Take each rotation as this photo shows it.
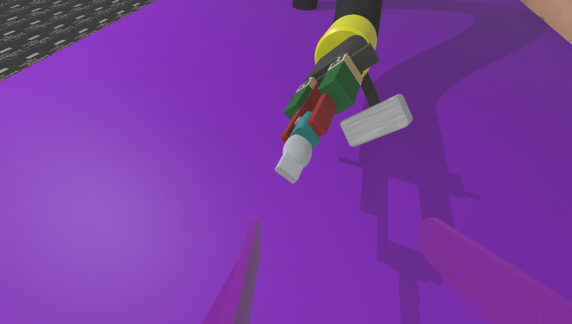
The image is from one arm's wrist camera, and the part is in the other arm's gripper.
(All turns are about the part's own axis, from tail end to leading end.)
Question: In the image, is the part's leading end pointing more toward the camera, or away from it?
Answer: toward

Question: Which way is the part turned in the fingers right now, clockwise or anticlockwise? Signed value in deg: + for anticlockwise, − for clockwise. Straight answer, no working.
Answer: 16
